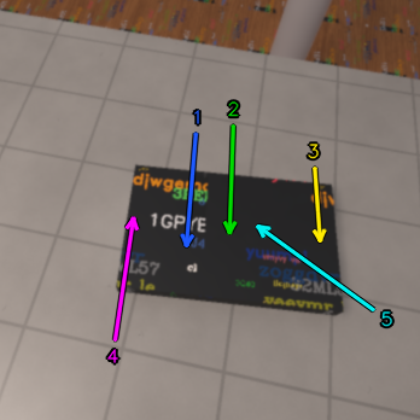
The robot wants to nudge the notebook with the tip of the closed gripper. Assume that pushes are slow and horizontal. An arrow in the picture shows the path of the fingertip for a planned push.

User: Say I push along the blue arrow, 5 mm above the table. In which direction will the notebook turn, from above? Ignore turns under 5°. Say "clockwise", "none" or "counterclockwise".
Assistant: counterclockwise
